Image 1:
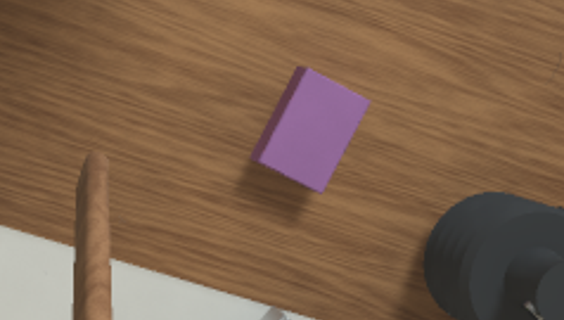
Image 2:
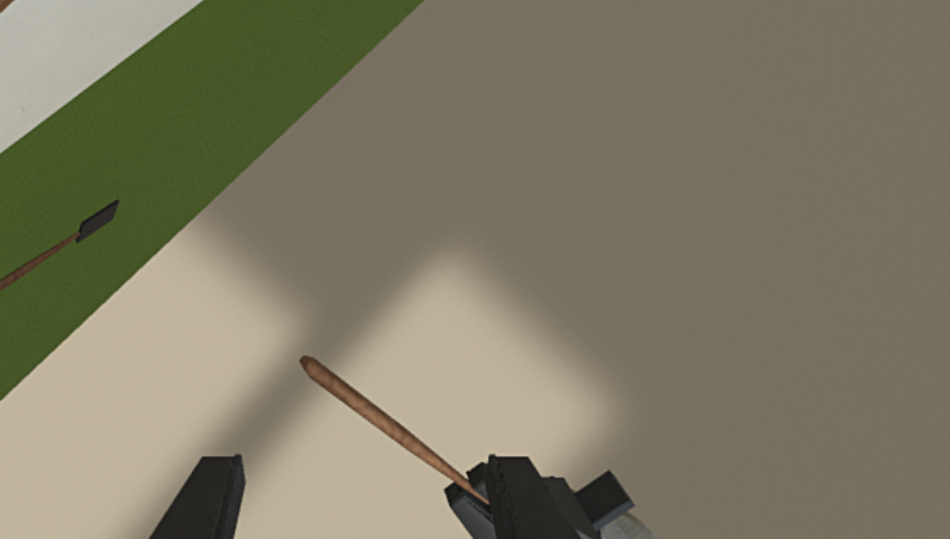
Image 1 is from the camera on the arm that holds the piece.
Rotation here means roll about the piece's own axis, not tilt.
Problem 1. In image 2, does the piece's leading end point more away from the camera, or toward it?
toward
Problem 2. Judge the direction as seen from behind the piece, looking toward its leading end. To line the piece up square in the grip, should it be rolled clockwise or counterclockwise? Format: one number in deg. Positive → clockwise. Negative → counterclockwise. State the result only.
-15
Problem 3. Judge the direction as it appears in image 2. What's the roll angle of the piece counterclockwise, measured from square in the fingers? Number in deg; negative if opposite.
15
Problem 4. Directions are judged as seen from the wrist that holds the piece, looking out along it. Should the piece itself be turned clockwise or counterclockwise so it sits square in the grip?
counterclockwise
